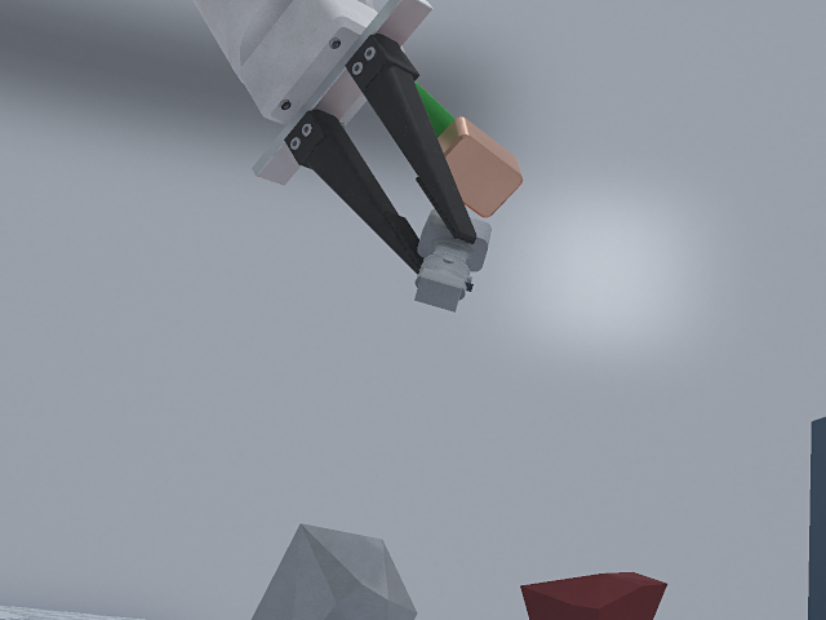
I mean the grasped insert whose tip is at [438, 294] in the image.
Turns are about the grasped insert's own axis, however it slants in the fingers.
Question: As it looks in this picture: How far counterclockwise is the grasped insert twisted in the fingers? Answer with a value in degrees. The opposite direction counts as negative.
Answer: 26

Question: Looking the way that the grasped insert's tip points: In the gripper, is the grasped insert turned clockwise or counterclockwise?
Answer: Clockwise

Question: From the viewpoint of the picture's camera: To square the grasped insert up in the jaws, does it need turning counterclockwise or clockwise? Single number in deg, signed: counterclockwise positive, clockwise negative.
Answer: -26
